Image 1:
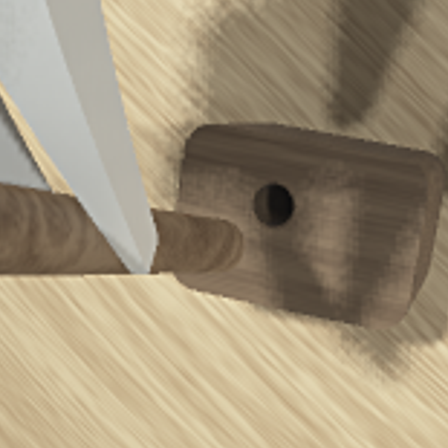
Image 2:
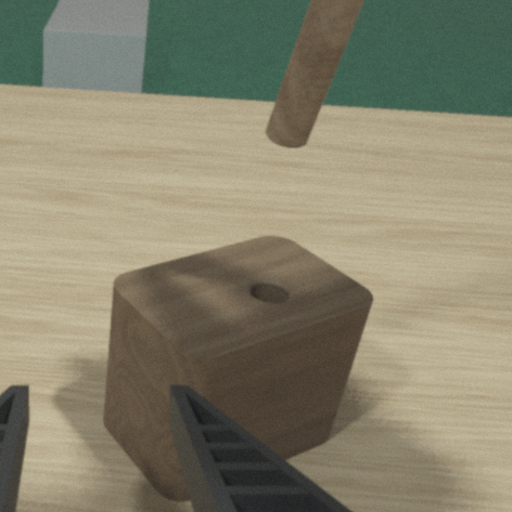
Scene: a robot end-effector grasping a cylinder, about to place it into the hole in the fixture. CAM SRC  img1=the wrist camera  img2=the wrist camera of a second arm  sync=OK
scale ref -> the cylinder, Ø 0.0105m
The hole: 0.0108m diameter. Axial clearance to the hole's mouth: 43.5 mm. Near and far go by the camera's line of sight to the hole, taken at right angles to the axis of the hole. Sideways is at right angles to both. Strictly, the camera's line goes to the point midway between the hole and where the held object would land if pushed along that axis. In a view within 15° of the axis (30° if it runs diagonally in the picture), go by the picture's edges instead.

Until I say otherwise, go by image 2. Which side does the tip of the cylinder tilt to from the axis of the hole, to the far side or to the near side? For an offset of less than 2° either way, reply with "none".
Far side
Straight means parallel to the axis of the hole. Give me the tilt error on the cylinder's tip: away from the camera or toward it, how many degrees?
Away from the camera, 6°
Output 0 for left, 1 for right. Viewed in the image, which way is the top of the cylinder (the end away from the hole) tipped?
1
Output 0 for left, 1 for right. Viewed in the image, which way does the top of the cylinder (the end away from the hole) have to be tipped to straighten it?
0
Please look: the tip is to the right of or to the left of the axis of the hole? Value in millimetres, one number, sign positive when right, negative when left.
-4.3
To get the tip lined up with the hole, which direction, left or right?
Right
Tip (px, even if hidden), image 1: (221, 246)
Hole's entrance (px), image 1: (272, 205)
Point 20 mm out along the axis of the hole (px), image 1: (246, 214)
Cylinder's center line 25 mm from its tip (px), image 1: (171, 242)
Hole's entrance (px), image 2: (270, 291)
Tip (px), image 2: (285, 138)
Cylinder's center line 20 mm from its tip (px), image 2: (314, 60)
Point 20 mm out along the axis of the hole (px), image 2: (284, 227)
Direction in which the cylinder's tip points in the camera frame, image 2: [-0.14, 0.72, 0.68]
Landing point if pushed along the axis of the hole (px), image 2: (254, 288)
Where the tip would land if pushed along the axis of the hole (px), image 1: (281, 219)
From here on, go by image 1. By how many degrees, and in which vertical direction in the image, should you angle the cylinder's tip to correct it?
9° up
